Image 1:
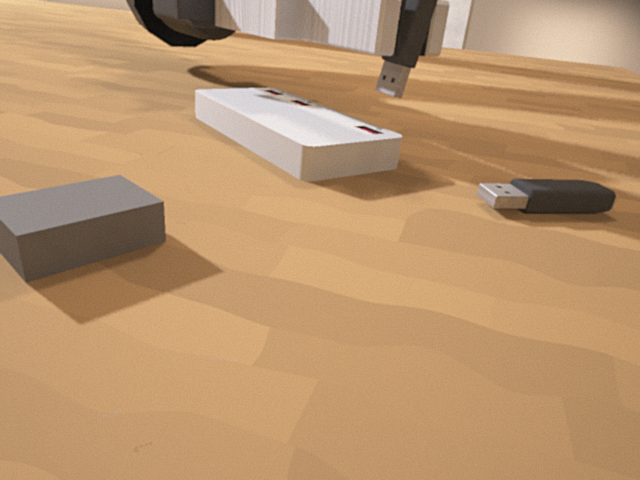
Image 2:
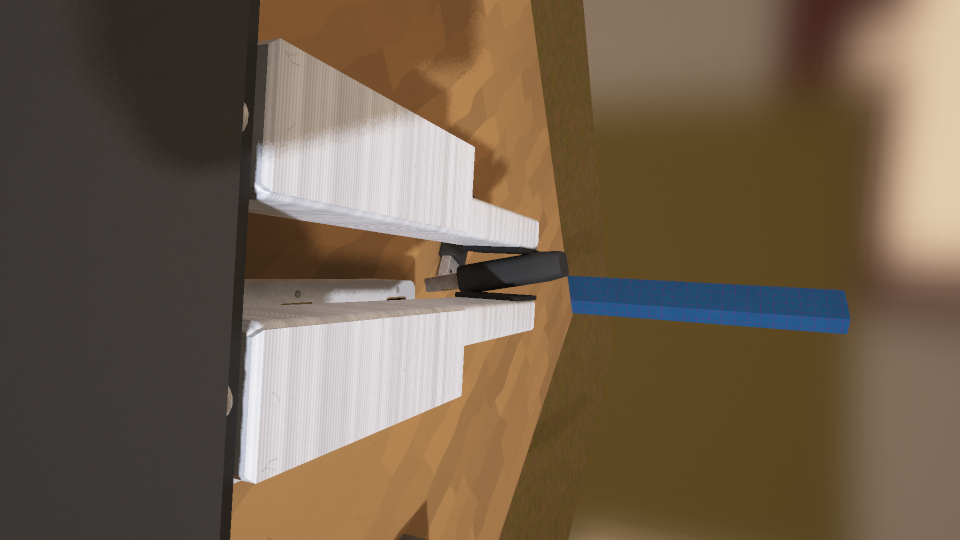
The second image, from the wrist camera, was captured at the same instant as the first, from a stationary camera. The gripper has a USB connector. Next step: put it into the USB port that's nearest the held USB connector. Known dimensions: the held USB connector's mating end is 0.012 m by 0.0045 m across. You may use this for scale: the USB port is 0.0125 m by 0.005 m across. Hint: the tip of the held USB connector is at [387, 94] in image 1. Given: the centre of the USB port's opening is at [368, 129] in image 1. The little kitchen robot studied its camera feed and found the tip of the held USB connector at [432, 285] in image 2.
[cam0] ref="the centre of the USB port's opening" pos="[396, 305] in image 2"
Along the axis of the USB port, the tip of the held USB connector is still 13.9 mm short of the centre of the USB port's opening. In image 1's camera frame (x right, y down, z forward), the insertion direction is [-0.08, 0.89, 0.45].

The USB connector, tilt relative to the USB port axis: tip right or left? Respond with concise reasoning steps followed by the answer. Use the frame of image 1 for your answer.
Tip at [387, 94]
30 mm back along its center line: [413, 15]
If it were straight, that would be at [400, 12]
The difference has a component of 13.7 px right
At about 2.65 px/mm, that's 13.7 / 2.65 = 5.2 mm
Its back end leans asin(5.2 / 30) = 10° that way, so its tip points left
Answer: left
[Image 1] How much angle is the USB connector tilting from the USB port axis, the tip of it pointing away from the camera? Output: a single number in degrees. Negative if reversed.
-7
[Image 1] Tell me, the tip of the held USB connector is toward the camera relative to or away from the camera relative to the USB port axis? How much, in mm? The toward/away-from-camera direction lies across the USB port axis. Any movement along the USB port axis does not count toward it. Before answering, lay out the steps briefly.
Image 1: tip at [387, 94], USB port at [368, 129]
Image 2: tip at [432, 285], USB port at [396, 305]
Let g be the gap along the axis, d the offset away from image 1's camera, and s the offset to the right in image 1
s ≈ 5.6 mm
In image 1 it looks 14.7 mm out along the axis: 0.97 g + 0.23 d = 14.7
In image 2 it looks -7.8 mm across the axis (down is positive): -0.61 d - 0.79 s = -7.8
Solving: g = 13.8 mm, d = 5.5 mm
Answer: away, 5.5 mm
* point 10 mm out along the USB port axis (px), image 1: [372, 104]
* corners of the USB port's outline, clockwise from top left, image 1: [354, 126], [363, 125], [383, 133], [374, 134]
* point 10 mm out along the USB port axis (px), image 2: [421, 307]
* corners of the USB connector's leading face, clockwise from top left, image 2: [423, 278], [439, 278], [440, 291], [425, 292]
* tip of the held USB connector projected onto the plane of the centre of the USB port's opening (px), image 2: [396, 282]
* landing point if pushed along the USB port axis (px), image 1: [382, 128]
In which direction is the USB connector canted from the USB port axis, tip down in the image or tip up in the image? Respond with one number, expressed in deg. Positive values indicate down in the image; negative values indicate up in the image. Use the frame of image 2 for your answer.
12
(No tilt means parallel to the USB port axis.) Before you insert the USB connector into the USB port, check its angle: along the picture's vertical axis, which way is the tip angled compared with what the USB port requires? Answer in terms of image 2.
Down
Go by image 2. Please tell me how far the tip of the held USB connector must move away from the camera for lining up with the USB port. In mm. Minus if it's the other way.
0.7
